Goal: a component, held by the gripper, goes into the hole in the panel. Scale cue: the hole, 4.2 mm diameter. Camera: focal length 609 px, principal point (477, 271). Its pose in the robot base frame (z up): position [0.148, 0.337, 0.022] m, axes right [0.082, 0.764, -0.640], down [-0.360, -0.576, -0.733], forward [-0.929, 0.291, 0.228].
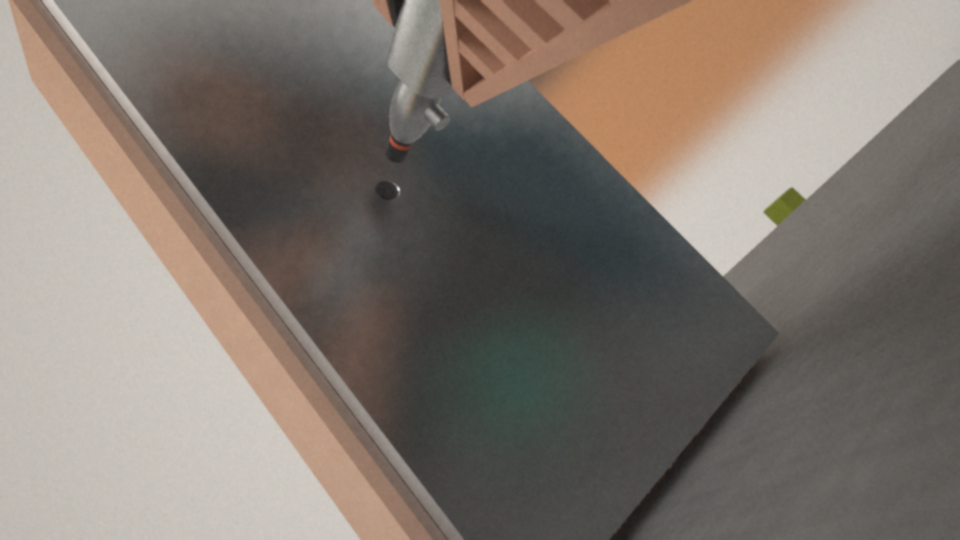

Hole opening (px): (387, 189)
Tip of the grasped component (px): (395, 155)
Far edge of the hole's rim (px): (390, 181)
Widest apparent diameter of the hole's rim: 25 px
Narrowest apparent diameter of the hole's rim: 18 px
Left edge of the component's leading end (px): (385, 151)
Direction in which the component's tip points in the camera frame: [-0.37, 0.55, 0.75]
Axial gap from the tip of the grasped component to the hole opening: 5.9 mm
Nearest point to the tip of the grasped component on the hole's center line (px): (395, 167)

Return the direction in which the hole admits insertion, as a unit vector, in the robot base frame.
[-0.94, -0.34, 0.00]

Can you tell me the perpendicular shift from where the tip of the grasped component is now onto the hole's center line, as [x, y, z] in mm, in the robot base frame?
[0.6, -1.6, -2.1]

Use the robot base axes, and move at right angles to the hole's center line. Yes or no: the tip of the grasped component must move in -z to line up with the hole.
Yes

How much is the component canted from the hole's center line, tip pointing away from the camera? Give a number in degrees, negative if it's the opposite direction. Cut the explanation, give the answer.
-1.8

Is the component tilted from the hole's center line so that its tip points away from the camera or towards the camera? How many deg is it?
1.8° towards

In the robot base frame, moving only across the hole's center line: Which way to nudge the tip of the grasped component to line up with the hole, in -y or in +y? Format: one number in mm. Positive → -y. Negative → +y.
1.6

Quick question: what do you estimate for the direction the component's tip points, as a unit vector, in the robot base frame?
[-0.92, -0.38, 0.00]

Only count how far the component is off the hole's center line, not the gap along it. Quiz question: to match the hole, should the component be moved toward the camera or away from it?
Toward it

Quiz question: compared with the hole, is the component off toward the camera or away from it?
Away from it
